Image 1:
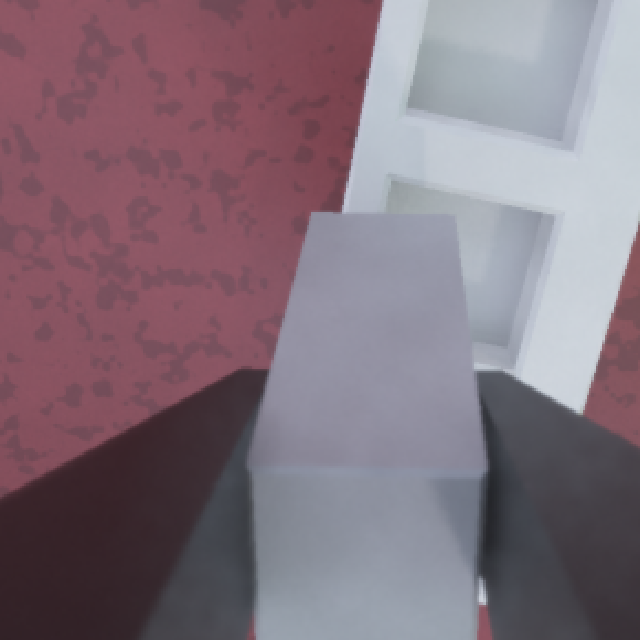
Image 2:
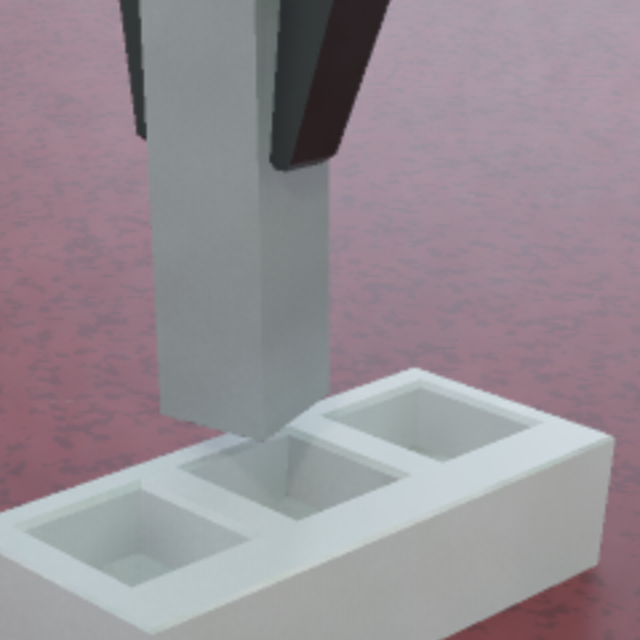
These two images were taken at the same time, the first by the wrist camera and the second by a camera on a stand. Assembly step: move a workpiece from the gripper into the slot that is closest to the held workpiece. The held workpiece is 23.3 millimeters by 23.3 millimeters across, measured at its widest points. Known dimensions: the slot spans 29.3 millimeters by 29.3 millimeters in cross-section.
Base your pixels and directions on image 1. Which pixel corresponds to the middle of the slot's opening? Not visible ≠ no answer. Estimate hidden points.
(455, 280)

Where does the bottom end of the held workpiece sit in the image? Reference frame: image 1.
(382, 279)

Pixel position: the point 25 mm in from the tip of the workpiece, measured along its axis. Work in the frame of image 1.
(379, 339)

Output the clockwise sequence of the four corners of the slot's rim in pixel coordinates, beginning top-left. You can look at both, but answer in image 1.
(391, 181), (556, 216), (515, 372), (357, 341)

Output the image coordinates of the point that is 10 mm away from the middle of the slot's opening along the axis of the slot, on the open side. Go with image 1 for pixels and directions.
(458, 295)

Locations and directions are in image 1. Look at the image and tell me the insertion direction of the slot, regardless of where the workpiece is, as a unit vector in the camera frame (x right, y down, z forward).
[-0.02, -0.37, 0.93]

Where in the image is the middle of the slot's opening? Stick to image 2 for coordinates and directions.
(293, 470)

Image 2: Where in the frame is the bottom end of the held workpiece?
(245, 406)

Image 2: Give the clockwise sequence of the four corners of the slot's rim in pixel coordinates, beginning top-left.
(183, 467), (289, 429), (404, 474), (297, 517)

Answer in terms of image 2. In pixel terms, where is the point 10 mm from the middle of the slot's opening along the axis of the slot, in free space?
(296, 421)

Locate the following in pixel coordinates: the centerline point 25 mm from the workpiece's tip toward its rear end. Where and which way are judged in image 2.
(242, 285)

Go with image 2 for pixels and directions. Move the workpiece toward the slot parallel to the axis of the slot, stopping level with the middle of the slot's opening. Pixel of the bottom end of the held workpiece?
(243, 450)

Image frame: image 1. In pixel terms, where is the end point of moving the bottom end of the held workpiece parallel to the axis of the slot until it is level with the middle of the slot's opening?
(383, 266)

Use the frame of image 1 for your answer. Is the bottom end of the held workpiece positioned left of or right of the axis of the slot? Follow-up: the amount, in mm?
12.7 mm left

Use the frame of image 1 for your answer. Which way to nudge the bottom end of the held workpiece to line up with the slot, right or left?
right

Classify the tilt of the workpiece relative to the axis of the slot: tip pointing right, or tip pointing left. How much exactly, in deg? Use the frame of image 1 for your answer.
1° right

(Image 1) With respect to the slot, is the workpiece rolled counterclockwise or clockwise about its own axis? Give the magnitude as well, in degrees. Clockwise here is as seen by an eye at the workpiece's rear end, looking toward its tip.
11° counterclockwise

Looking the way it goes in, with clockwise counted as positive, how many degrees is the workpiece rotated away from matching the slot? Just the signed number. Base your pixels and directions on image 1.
-11

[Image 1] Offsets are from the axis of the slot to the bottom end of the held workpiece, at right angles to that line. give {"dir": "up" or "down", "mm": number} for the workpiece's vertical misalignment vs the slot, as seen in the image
{"dir": "up", "mm": 2.6}

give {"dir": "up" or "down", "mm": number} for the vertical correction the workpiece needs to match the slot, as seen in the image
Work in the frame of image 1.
{"dir": "down", "mm": 2.6}

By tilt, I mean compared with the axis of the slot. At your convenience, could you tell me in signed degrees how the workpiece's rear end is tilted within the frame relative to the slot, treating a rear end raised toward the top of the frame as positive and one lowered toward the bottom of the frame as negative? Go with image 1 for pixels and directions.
-6°

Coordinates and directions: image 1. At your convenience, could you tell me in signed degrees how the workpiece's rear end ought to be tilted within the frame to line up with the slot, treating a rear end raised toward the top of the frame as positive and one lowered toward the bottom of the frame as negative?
+6°

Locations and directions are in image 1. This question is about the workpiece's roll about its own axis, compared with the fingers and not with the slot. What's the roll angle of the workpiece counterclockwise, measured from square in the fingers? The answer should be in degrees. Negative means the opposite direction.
0

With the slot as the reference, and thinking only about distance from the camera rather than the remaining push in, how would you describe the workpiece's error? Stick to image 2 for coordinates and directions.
Further from the camera than the target

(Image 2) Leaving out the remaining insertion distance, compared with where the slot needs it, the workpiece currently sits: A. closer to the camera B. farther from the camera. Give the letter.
B
